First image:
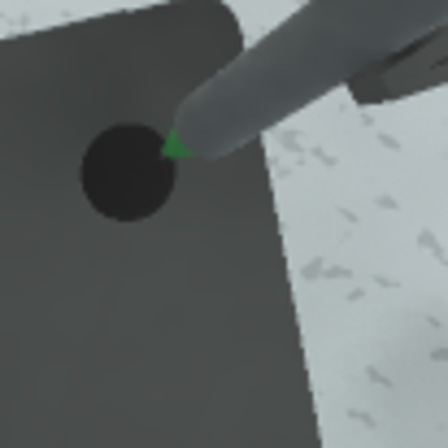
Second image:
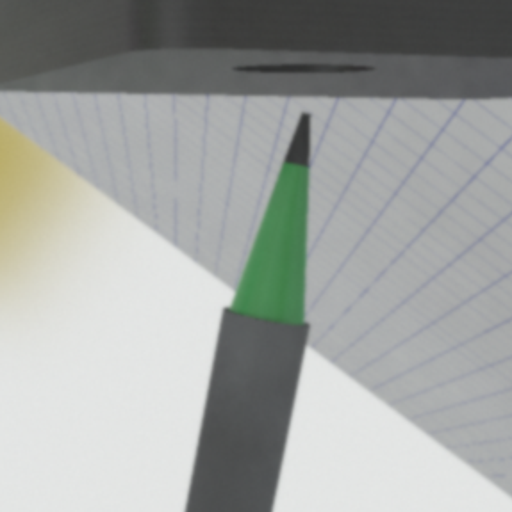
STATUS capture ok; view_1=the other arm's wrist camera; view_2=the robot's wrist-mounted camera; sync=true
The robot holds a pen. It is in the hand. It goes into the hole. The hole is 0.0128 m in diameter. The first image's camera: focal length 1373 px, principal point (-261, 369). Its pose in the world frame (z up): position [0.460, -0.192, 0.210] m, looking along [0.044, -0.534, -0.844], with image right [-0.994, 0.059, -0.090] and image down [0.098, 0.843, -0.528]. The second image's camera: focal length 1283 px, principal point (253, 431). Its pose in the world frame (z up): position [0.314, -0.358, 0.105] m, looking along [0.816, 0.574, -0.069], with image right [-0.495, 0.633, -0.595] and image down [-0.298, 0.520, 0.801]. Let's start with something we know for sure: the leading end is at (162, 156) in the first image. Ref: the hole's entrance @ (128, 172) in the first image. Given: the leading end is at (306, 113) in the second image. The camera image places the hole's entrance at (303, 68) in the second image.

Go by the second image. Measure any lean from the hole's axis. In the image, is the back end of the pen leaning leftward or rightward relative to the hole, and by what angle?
Leftward, 11°
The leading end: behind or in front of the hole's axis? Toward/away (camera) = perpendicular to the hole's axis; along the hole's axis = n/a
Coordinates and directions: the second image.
in front
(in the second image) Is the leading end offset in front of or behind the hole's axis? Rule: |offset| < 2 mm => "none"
in front
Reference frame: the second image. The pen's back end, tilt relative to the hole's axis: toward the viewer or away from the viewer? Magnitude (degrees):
2° toward
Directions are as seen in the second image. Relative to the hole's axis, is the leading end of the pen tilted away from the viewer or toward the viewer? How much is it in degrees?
2° away
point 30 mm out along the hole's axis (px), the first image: (229, 164)
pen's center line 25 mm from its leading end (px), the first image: (230, 109)
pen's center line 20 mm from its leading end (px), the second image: (262, 337)
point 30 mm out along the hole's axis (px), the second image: (301, 398)
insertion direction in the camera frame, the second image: [0.00, -0.98, -0.21]
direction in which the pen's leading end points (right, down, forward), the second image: [0.19, -0.96, -0.19]
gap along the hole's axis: 3.9 mm
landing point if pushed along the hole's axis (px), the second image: (306, 66)
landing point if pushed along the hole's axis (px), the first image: (150, 157)
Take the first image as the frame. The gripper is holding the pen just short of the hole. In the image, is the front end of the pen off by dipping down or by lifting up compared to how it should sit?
down
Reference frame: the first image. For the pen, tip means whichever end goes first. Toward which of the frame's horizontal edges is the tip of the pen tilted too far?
Toward the bottom edge
